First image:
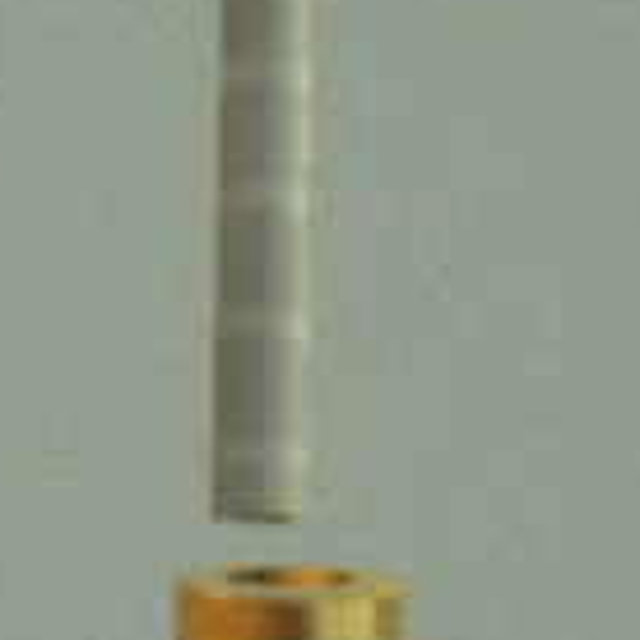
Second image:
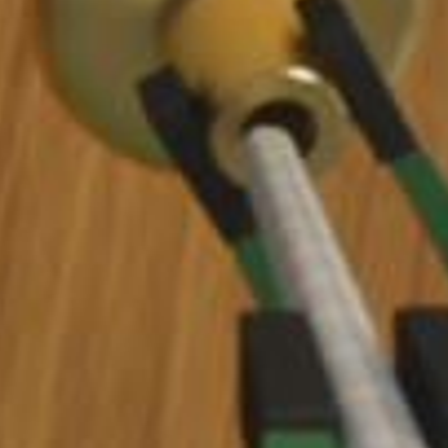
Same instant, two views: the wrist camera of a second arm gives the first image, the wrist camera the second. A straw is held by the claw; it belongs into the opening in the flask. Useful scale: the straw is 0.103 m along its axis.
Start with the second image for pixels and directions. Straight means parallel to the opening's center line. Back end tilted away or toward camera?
toward
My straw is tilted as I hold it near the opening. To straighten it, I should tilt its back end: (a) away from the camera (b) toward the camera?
a
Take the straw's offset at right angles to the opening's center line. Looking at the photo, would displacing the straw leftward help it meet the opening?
No
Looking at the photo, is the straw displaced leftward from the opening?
Yes
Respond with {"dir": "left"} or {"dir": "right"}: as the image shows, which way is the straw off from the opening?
{"dir": "left"}
